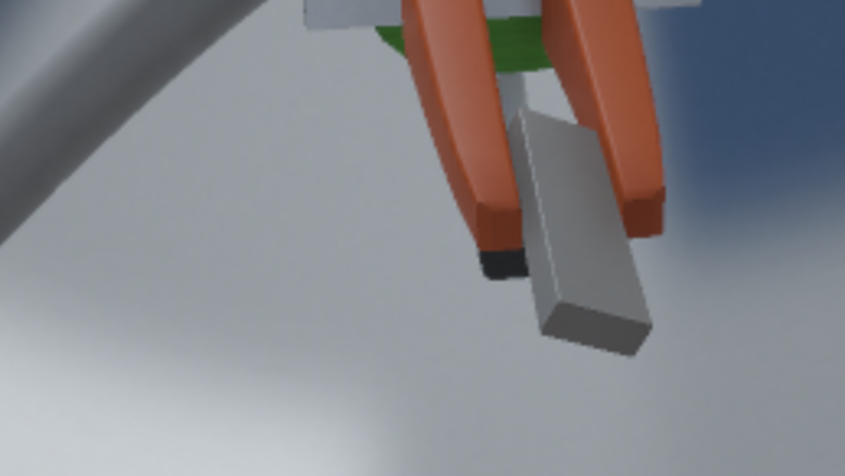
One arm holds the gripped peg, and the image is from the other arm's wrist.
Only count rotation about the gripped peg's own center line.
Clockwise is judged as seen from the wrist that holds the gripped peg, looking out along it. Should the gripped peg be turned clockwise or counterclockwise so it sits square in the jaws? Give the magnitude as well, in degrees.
25° clockwise

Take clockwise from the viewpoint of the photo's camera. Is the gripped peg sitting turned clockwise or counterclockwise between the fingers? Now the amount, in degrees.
25° clockwise

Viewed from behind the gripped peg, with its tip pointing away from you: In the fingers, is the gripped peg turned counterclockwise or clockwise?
Counterclockwise

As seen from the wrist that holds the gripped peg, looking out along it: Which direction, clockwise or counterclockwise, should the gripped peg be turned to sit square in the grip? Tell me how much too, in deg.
25° clockwise

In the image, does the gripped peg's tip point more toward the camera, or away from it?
Toward
